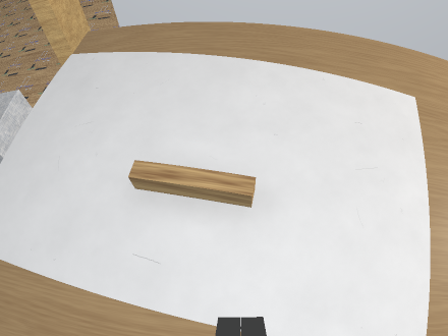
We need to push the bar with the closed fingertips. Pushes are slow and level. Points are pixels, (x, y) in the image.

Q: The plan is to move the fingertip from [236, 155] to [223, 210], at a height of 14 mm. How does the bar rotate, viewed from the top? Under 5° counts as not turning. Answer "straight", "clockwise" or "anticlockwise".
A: clockwise
